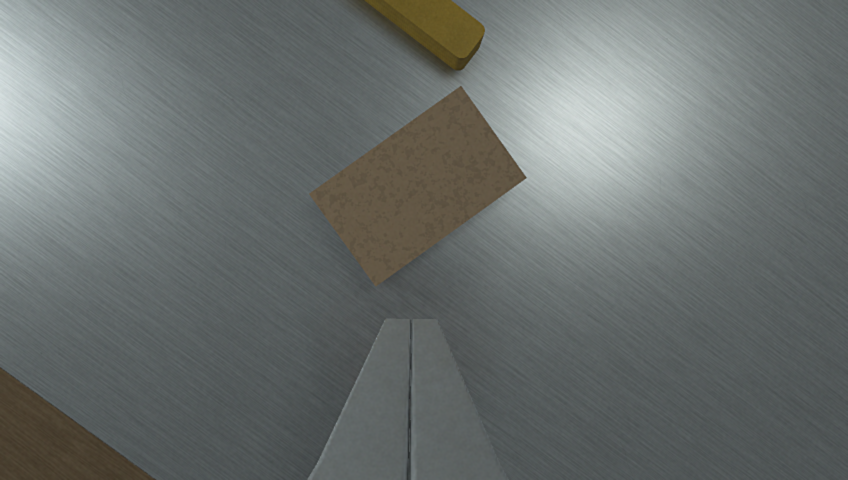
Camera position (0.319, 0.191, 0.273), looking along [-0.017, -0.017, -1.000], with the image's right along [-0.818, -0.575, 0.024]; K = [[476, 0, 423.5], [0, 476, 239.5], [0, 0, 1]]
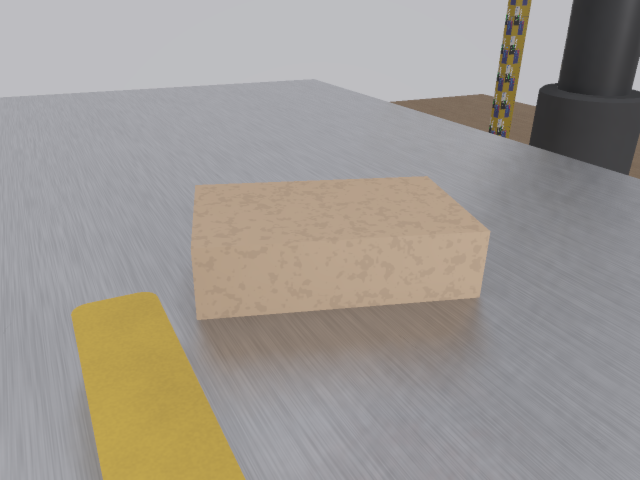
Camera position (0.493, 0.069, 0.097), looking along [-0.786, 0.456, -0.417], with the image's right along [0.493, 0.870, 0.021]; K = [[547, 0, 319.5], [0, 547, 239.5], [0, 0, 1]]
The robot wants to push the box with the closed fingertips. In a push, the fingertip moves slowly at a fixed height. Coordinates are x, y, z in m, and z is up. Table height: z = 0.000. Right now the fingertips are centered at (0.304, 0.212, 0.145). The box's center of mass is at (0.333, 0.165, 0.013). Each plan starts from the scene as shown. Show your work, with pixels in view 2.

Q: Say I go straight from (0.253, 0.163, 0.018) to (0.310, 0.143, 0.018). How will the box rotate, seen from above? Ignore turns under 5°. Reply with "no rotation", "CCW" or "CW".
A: Center of mass: (328, 237)
Path: (240, 168) to (248, 214)
Looking along the push, its line passes 0.029 m right of the center of mass.
Pushing on the right turns it counterclockwise.
Answer: CCW

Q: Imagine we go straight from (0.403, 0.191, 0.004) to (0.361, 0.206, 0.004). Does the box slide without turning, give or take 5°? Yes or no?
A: Center of mass: (328, 237)
Path: (518, 332) to (458, 265)
Looking along the push, its line passes 0.048 m right of the center of mass.
Pushing on the right turns it counterclockwise.
Answer: No

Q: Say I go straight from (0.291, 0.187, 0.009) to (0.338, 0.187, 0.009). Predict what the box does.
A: Center of mass: (328, 237)
Path: (323, 201) to (383, 239)
Looking along the push, its line passes 0.022 m left of the center of mass.
Pushing on the left turns it clockwise.
Answer: It slides, and turns clockwise by about 30° (seen from above).

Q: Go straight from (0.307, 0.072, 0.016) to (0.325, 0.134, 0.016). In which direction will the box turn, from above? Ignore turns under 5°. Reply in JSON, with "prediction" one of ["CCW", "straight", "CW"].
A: Center of mass: (328, 237)
Path: (45, 253) to (241, 238)
Looking along the push, its line passes 0.001 m right of the center of mass.
That leaves almost no lever to turn it.
Answer: {"prediction": "straight"}

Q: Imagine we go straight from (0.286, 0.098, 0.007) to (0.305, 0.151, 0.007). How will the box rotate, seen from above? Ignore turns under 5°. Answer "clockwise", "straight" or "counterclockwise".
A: Center of mass: (328, 237)
Path: (117, 239) to (262, 231)
Looking along the push, its line passes 0.022 m left of the center of mass.
Pushing on the left turns it clockwise.
Answer: clockwise

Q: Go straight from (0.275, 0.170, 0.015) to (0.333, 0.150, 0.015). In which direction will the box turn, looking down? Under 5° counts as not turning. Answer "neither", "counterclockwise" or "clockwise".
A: Center of mass: (328, 237)
Path: (273, 184) to (291, 240)
Looking along the push, its line passes 0.015 m right of the center of mass.
Pushing on the right turns it counterclockwise.
Answer: counterclockwise
